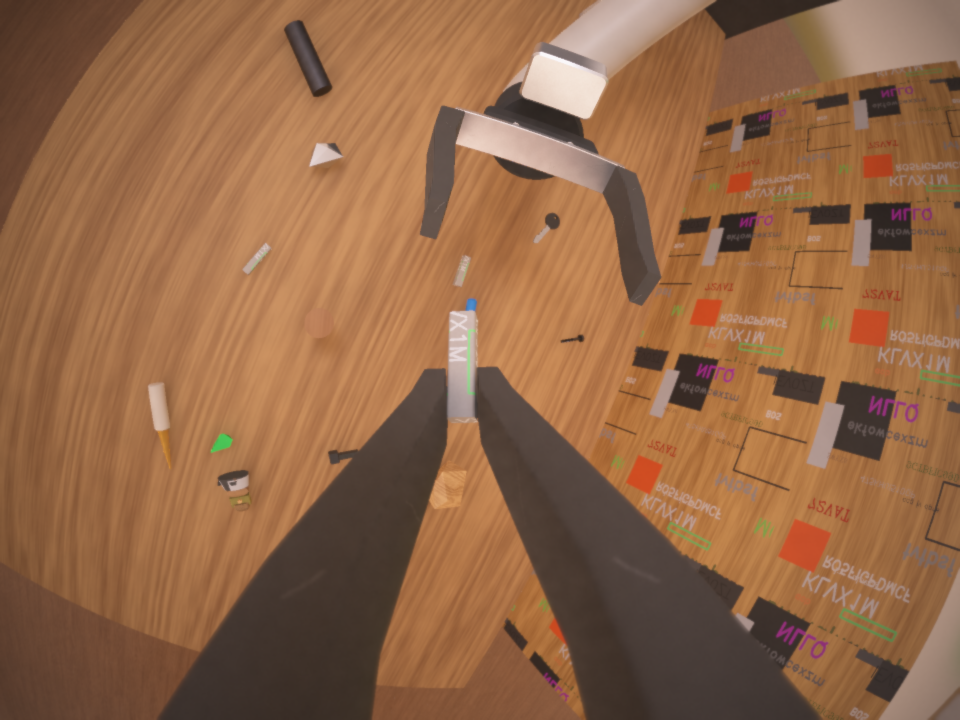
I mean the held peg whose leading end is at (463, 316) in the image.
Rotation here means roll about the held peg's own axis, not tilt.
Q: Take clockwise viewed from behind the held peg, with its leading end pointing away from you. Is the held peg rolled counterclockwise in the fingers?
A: Yes

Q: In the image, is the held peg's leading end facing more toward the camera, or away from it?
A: Away
